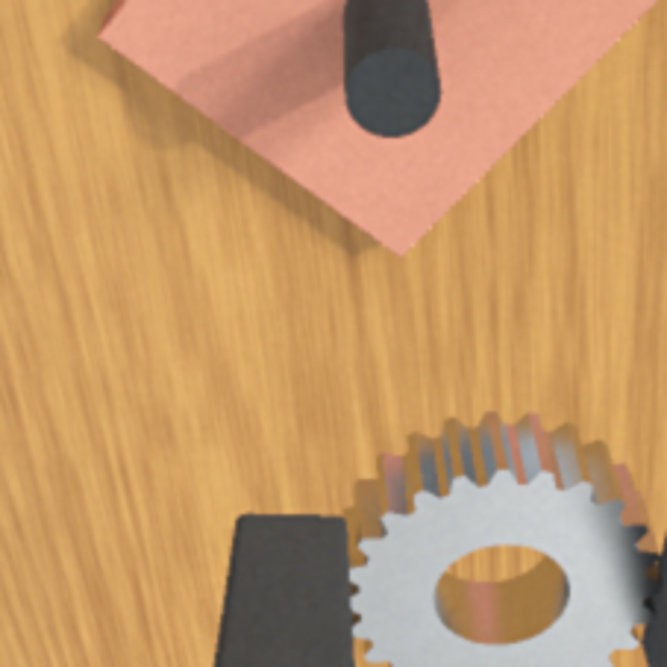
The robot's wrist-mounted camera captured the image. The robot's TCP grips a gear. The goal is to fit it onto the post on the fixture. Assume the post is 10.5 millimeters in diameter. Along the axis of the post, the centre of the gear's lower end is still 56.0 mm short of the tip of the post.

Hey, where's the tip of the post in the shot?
(393, 94)

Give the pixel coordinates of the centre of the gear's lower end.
(490, 534)

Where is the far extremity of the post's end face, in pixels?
(398, 137)

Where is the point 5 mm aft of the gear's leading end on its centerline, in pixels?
(497, 573)

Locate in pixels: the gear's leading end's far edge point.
(500, 631)

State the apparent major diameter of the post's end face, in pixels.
97 px

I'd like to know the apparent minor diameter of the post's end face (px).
89 px

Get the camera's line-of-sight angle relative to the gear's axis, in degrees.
40.7 degrees

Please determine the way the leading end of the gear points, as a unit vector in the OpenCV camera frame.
[0.02, -0.58, 0.82]

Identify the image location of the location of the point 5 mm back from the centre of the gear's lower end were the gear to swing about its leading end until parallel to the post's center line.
(495, 574)

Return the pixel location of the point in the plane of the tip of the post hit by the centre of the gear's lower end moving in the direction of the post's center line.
(446, 210)

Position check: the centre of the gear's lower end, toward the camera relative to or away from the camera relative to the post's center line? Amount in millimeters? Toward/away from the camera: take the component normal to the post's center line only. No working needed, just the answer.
Away, 15.1 mm

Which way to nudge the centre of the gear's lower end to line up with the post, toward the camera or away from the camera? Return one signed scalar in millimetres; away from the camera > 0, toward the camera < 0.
-15.1
